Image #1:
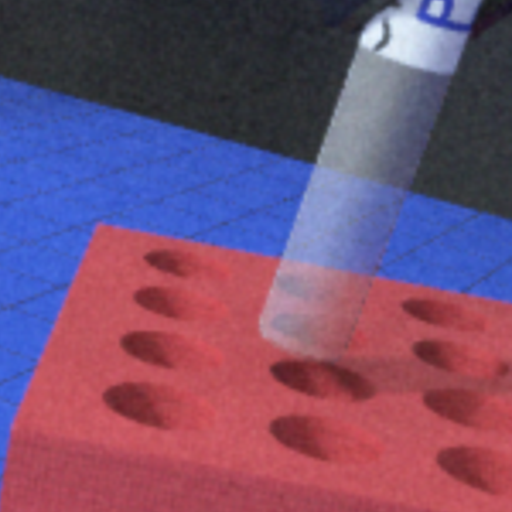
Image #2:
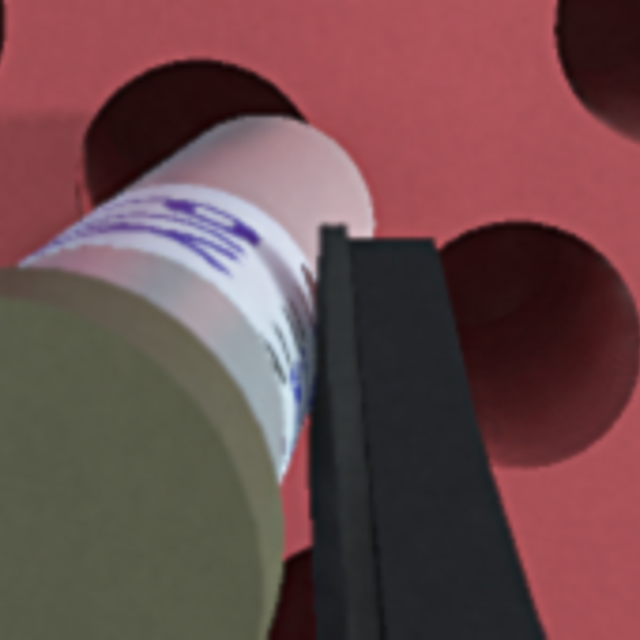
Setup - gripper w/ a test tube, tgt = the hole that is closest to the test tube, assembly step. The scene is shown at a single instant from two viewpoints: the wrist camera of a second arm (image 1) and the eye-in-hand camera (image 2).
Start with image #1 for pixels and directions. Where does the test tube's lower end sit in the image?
[299, 344]
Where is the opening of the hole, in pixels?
[323, 380]
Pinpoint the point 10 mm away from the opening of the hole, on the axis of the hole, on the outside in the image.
[338, 313]
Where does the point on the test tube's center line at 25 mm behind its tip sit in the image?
[361, 178]
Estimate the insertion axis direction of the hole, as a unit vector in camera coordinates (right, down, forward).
[-0.17, 0.94, 0.30]
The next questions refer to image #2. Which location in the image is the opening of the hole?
[199, 182]
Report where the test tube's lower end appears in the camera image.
[267, 222]
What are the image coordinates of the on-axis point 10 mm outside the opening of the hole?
[198, 213]
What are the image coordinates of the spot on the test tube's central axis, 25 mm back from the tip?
[222, 279]
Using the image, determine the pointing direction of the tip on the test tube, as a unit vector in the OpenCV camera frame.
[0.14, 0.07, 0.99]
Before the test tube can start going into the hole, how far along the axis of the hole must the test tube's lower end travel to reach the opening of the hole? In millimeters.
5 mm
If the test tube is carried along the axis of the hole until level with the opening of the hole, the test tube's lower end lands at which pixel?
[265, 208]
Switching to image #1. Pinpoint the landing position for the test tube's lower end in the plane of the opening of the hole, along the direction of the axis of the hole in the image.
[292, 375]
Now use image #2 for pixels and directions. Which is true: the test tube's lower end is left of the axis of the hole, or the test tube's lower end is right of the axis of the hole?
right
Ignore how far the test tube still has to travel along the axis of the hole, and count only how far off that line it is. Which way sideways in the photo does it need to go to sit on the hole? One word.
left
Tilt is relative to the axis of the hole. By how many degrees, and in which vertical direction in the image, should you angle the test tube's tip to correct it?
4° up
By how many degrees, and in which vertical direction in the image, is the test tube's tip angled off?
4° down
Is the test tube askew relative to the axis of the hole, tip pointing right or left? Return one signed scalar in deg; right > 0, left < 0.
6
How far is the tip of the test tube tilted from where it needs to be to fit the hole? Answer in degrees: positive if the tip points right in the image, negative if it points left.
+6°
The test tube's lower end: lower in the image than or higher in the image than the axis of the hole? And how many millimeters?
2 mm lower
